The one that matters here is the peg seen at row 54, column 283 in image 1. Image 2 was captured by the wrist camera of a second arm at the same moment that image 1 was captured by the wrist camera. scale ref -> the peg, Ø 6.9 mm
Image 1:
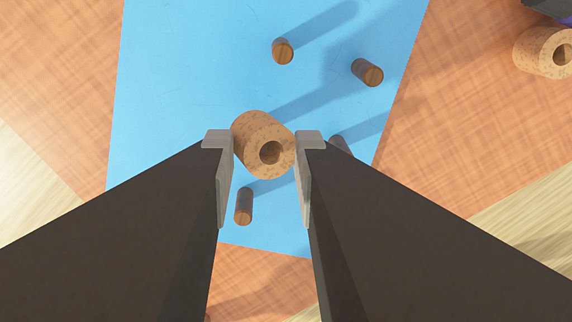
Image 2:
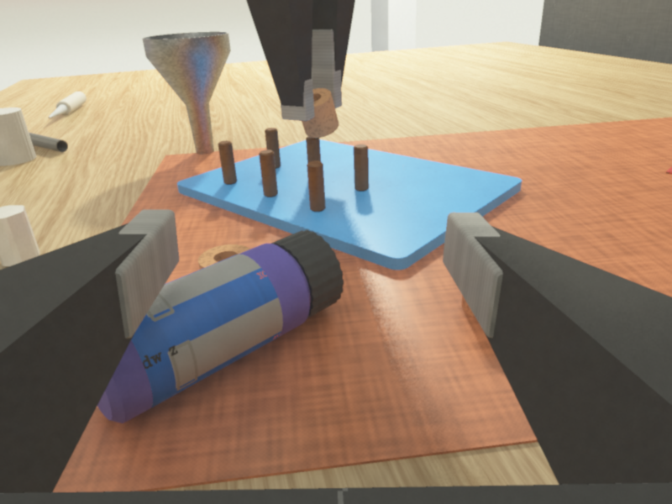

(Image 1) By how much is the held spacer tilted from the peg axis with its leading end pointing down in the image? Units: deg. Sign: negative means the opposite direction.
-1.9
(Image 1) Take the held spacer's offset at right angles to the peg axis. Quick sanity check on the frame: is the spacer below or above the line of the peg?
Below
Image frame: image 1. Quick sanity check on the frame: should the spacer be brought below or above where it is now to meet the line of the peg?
Above
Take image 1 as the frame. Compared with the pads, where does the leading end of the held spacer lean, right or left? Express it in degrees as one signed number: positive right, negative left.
-20.7
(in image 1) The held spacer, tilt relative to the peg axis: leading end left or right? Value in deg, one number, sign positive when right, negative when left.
-20.7
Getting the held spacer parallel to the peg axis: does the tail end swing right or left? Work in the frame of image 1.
Left
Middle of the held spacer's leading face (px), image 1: (253, 135)
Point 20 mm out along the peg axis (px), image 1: (286, 63)
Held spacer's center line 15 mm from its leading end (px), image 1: (269, 151)
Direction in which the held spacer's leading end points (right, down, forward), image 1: [-0.39, -0.37, 0.84]
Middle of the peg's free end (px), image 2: (360, 145)
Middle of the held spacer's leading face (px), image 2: (322, 128)
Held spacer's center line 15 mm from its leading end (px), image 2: (314, 100)
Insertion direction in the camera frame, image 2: [0.04, 0.89, 0.46]
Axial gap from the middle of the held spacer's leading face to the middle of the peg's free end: 4 mm
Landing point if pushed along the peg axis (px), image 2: (322, 136)
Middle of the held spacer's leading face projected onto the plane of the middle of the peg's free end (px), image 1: (253, 131)
